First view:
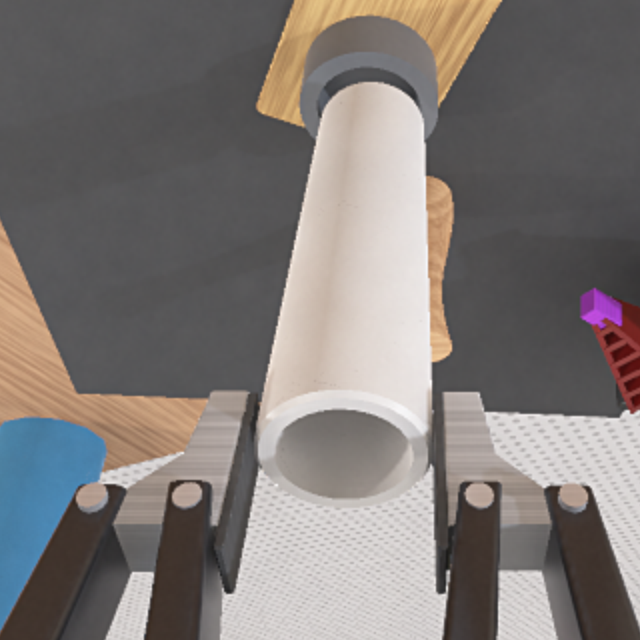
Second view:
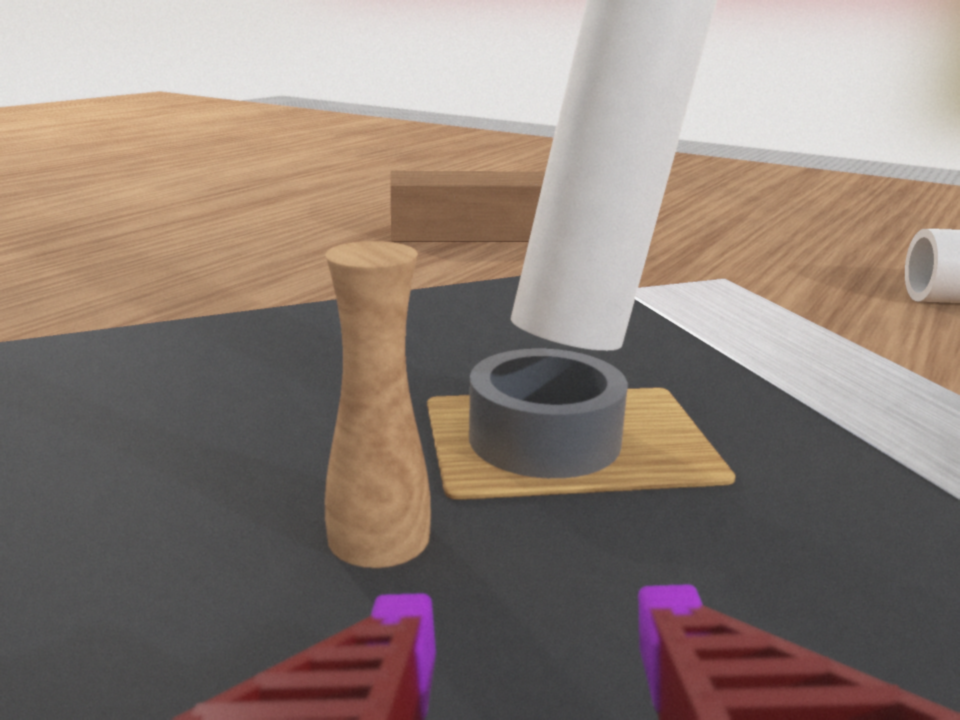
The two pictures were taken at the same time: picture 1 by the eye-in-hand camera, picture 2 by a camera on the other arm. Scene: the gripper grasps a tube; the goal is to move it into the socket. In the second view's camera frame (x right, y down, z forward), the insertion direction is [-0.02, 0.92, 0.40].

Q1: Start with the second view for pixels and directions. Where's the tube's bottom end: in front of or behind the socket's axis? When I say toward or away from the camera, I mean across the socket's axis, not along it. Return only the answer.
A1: Behind
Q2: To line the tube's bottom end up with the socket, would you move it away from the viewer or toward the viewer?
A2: Toward
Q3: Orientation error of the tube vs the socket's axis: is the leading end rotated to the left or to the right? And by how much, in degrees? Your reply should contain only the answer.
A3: Left, 10°
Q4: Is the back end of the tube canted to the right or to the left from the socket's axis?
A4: Right
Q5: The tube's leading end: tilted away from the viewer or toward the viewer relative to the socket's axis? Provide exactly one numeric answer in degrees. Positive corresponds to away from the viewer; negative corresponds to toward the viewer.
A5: -8
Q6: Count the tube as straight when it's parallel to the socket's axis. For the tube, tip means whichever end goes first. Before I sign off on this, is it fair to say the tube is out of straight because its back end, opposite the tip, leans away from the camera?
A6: Yes
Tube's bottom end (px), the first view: (372, 130)
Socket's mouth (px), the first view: (369, 110)
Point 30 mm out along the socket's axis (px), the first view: (366, 172)
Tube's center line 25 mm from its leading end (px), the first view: (368, 170)
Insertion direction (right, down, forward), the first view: [-0.01, -0.75, 0.66]
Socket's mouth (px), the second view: (548, 378)
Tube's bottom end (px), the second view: (566, 331)
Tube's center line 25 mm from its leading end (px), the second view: (587, 247)
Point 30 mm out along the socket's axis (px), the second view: (554, 282)
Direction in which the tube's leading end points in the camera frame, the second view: [-0.21, 0.94, 0.27]
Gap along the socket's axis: 15 mm
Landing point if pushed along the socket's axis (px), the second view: (562, 378)
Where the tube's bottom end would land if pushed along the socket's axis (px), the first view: (373, 100)
